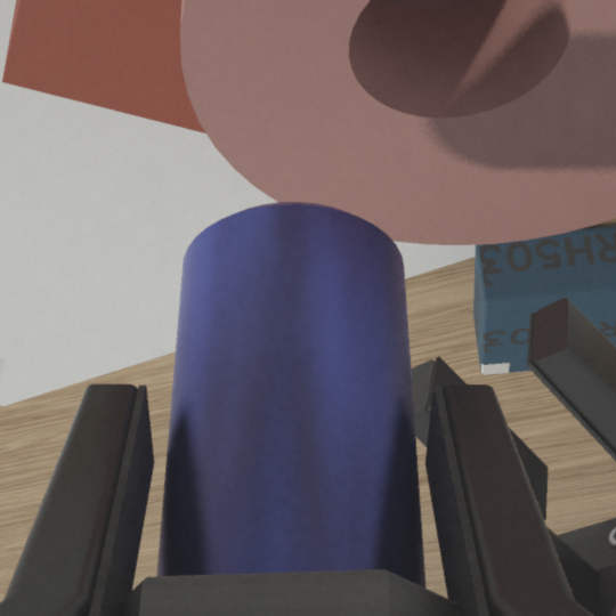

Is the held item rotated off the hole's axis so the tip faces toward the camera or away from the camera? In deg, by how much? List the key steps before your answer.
If it were straight, the held item would be seen about 58° from end-on
It's seen about 55° from end-on
Its rear end leans 58 - 55 = 3° toward the camera, so its tip points away from the camera
Final answer: Away, 3°
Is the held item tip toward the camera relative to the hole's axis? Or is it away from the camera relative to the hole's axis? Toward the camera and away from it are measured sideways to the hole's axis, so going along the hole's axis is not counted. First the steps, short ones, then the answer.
Tip at [293, 261], hole at [458, 44]
Gap along the axis ≈ 26.7 mm
Pushed straight in, it lands at [289, 104]
Its miss has a component of 41.2 px away from the camera
Scale that way ≈ 5.05 px/mm
Offset = 41.2 / 5.05 = 8.2 mm
Final answer: Away
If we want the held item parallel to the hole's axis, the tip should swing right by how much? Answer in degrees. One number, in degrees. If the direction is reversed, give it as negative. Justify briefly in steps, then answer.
Tip at [293, 261]
30 mm back along its center line: [291, 477]
If it were straight, that would be at [298, 482]
The difference has a component of 5.4 px left
At about 8.74 px/mm, that's 5.4 / 8.74 = 0.6 mm
Its rear end leans asin(0.6 / 30) = 1° that way, so its tip points right
Final answer: -1
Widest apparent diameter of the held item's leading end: 188 px
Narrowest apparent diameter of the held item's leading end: 109 px
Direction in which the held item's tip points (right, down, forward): [0.01, -0.84, 0.54]
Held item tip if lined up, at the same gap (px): [482, 207]
